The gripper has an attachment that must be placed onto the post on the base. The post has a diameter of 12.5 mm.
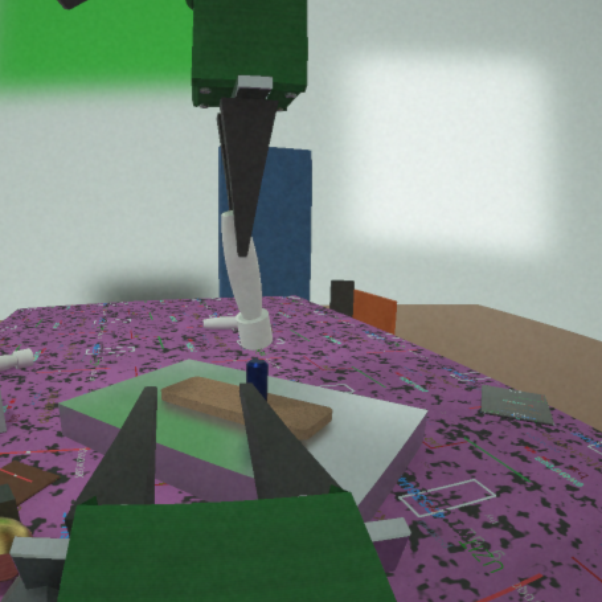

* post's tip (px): [257, 361]
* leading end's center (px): [257, 341]
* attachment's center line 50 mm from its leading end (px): [241, 258]
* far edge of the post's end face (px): [257, 358]
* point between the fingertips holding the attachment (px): [240, 254]
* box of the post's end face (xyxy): [249, 358, 265, 363]
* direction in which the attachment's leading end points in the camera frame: [0.21, 0.82, 0.54]
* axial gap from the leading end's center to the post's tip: 10.5 mm
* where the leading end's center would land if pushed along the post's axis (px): [256, 359]
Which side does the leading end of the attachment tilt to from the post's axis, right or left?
right
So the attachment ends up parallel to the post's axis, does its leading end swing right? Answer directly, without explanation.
no
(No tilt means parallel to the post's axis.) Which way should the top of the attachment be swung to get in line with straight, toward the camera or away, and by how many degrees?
Away from the camera, 17°
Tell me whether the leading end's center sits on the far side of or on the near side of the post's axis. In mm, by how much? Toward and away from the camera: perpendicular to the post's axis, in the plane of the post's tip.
Can't tell exactly from this view: probably between 5.0 mm to the near side and 7.0 mm to the far side. A closer look or another angle would help.
